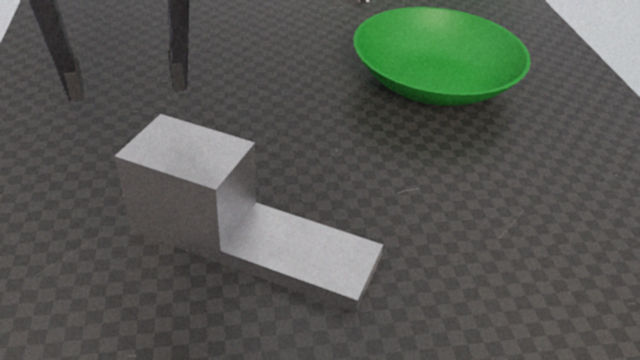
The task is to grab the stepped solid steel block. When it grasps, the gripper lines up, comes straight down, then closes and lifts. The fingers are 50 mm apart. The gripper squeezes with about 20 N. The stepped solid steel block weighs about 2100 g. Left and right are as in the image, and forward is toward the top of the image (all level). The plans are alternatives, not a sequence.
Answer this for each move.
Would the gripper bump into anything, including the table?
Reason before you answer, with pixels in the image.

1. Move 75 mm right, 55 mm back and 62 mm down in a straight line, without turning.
Path of the gripper's tip: [128, 88] to [249, 232]
Height above the table: 96 mm to 34 mm
After 59 mm, a finger hits the stepped solid steel block at [148, 162].
Answer: Yes

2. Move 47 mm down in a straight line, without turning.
Path of the gripper's tip: [128, 88] to [140, 151]
Height above the table: 96 mm to 49 mm
After 33 mm, a finger hits the stepped solid steel block at [179, 135].
Answer: Yes

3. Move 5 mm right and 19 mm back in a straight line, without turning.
Path of the gripper's tip: [128, 88] to [130, 106]
Height above the table: 96 mm to 96 mm
Nothing is in the way.
Answer: No

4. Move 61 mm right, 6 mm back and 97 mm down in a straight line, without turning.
Path of the gripper's tip: [128, 88] to [237, 216]
Height above the table: 96 mm to 0 mm
After 39 mm, a finger hits the stepped solid steel block at [209, 129].
Answer: Yes
